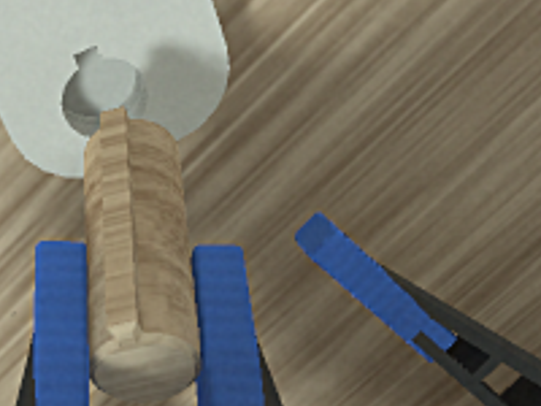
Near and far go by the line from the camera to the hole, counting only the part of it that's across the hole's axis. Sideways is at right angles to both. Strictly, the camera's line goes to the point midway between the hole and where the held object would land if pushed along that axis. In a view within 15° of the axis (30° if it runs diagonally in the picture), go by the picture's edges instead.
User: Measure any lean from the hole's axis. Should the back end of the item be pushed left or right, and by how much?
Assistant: Right, 15°
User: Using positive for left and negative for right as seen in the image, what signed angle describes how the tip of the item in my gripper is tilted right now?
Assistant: -15°
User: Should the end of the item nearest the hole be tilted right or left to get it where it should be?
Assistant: left
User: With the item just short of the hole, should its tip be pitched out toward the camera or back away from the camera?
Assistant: Back away from the camera
